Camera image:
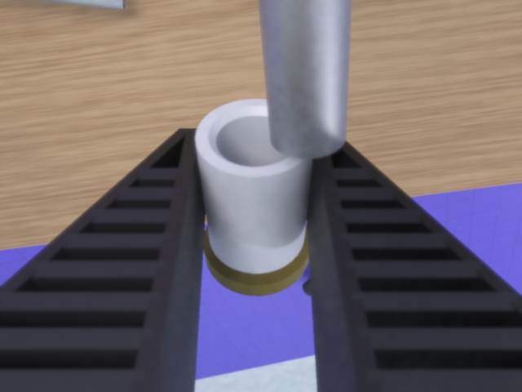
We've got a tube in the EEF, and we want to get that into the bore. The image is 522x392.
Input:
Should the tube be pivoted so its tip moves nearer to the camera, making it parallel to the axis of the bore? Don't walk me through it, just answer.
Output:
no

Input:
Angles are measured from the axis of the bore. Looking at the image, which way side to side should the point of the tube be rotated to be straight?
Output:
Left

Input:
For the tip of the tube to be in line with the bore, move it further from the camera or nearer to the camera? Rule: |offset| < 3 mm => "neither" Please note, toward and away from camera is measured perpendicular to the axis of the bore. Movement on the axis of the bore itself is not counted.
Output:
neither

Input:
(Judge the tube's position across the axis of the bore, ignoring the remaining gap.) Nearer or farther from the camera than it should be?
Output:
nearer

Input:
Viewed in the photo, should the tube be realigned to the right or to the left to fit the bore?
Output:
Left
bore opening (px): (255,134)
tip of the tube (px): (307,136)
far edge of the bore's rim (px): (257,110)
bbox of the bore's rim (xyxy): [215, 110, 294, 161]
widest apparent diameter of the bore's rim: 79 px
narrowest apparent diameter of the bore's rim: 51 px
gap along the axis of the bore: 1 mm
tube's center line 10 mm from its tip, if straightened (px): (312,84)
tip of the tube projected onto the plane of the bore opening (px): (307,142)
